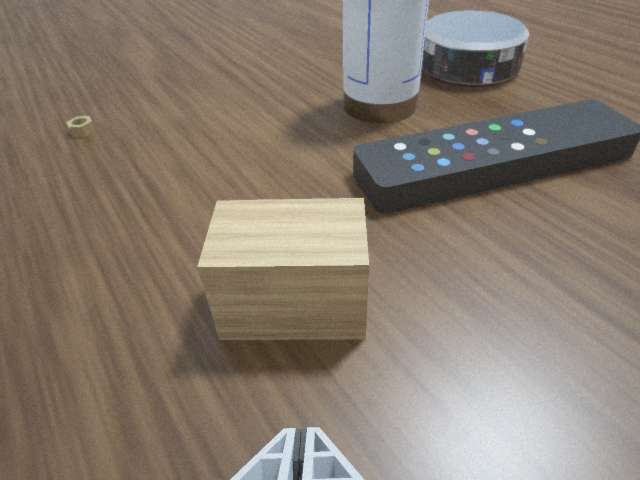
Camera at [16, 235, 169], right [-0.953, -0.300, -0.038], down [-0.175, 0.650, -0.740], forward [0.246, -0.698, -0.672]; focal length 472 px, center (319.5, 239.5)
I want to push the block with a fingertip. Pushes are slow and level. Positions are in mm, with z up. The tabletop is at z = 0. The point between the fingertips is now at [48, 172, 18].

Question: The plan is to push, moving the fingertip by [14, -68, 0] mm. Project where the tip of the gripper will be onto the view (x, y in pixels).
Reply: [322, 281]

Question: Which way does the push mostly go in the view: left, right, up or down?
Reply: up

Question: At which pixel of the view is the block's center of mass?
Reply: [291, 269]

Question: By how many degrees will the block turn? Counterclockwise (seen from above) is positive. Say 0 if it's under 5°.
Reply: 20
